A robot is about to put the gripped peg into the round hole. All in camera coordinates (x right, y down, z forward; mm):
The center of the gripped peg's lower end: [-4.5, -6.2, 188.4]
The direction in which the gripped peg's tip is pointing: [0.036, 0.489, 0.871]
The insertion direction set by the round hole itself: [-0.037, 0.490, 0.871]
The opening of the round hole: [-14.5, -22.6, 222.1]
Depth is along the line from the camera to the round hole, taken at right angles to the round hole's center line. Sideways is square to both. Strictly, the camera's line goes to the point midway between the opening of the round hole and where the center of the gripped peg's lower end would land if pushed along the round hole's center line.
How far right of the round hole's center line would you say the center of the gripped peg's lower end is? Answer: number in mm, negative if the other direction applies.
8.4

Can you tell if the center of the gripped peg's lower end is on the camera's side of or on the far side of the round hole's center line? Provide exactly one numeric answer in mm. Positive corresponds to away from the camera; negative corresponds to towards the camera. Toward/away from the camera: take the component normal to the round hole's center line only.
-31.0

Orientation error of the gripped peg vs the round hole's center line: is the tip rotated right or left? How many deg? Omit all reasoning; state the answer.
right, 4.2°
